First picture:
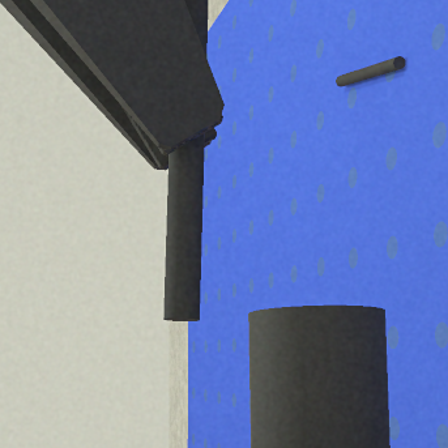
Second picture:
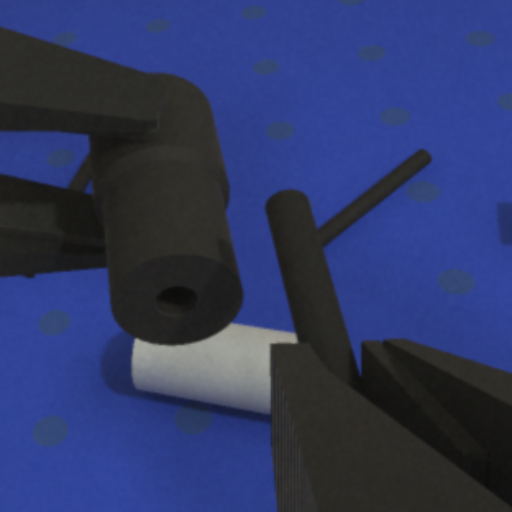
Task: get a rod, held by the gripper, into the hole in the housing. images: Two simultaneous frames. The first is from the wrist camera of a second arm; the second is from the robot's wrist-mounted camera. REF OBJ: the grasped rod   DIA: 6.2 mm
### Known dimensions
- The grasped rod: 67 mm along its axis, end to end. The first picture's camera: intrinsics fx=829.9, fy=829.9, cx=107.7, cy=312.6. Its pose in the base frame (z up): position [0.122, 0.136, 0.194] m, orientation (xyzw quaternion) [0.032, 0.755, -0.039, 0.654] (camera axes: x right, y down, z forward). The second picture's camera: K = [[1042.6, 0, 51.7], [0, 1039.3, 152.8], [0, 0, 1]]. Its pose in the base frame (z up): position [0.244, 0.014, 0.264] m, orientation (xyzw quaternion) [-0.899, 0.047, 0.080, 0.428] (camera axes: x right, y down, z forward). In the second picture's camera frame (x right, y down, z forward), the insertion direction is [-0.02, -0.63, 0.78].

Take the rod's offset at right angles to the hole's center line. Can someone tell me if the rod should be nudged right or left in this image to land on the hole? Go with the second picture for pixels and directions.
It should be nudged left.
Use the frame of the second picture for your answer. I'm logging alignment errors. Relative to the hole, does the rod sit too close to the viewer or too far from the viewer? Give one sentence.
It sits too close to the viewer.
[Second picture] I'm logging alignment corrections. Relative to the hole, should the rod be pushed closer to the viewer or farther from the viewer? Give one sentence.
It should be pushed farther from the viewer.
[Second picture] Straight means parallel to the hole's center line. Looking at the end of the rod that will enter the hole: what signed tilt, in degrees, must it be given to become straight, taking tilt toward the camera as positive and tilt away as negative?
-2°
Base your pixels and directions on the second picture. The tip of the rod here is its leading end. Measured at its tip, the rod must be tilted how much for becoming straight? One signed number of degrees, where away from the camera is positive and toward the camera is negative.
+2°
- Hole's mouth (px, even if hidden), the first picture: [315, 312]
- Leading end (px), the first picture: [181, 319]
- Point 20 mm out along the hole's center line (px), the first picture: [312, 184]
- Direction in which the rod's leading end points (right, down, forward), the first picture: [-0.04, 0.99, -0.10]
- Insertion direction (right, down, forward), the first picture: [0.00, 0.99, -0.10]
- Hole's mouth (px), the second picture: [176, 301]
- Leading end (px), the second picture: [286, 205]
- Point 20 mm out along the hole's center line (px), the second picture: [192, 408]
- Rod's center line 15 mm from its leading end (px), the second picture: [308, 285]
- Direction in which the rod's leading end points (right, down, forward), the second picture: [-0.02, -0.66, 0.75]
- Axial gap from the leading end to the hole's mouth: 0.3 mm
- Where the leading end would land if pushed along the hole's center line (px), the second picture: [286, 203]
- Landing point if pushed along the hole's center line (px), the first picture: [181, 321]
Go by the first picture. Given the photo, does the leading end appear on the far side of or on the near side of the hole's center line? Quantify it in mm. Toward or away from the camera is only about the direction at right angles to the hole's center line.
11.5 mm to the far side
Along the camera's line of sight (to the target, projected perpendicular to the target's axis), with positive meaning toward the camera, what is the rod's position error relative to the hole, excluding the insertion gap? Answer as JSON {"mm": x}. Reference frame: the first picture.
{"mm": -11.5}
